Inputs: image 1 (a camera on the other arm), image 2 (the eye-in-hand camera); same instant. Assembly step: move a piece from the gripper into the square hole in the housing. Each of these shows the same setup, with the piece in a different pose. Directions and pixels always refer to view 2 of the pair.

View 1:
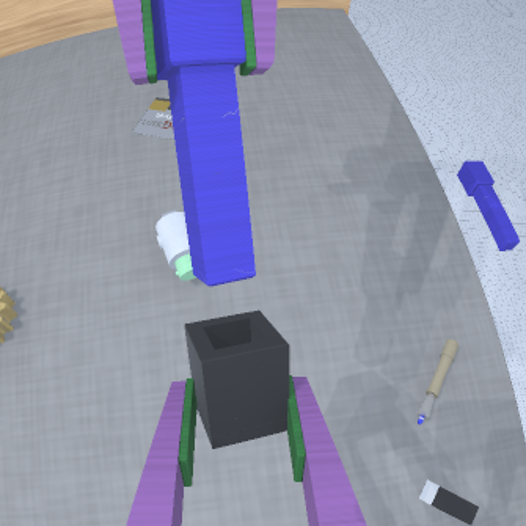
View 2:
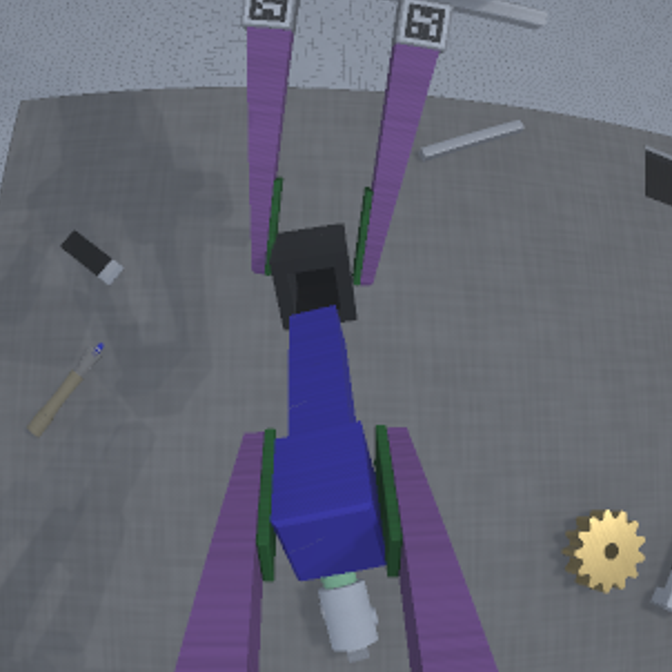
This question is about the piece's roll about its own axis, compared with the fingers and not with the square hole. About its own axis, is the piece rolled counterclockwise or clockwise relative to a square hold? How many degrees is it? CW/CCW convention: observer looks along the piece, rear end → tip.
counterclockwise, 12°

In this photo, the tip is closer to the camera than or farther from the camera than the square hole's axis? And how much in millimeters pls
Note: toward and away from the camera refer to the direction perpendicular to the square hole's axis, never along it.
farther, 5.8 mm

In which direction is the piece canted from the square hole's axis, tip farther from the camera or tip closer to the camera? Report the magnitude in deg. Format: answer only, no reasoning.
closer, 4°

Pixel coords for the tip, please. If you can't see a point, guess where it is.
[317, 328]

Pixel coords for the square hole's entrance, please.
[314, 292]

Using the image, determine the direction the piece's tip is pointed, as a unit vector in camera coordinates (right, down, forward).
[-0.06, -0.63, 0.77]

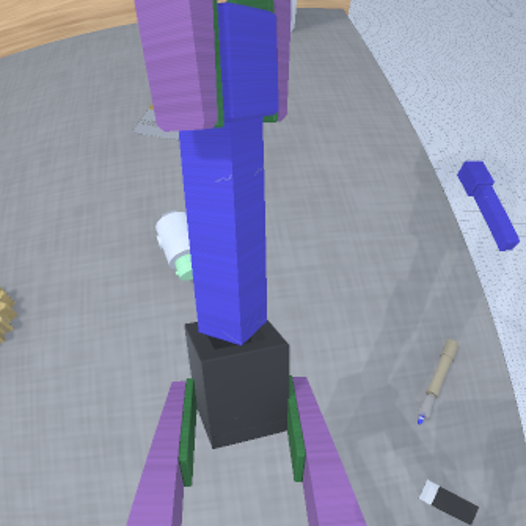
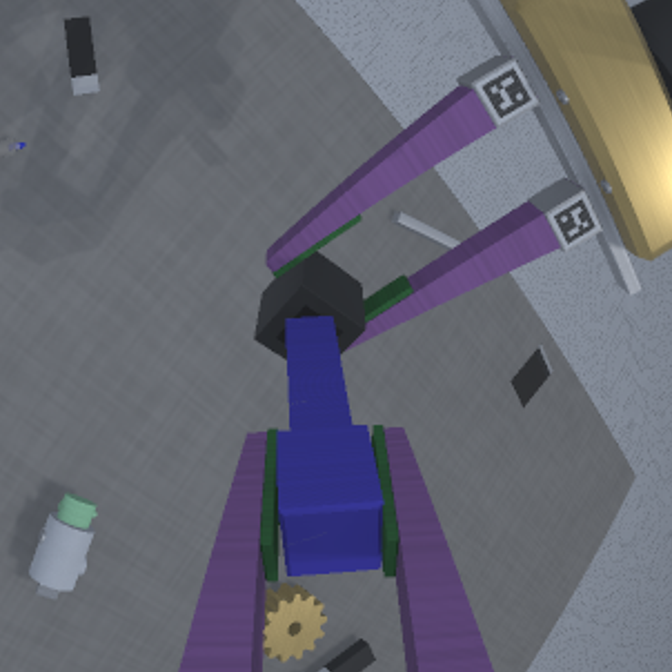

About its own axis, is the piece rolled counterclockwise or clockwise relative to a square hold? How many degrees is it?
counterclockwise, 1°

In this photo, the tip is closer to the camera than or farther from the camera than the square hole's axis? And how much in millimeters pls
closer, 0.3 mm

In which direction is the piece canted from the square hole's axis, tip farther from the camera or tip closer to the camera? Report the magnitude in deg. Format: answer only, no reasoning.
farther, 4°

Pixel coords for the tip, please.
[310, 336]

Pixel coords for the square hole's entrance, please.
[309, 334]

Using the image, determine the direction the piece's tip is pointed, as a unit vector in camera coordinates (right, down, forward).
[-0.09, -0.60, 0.80]
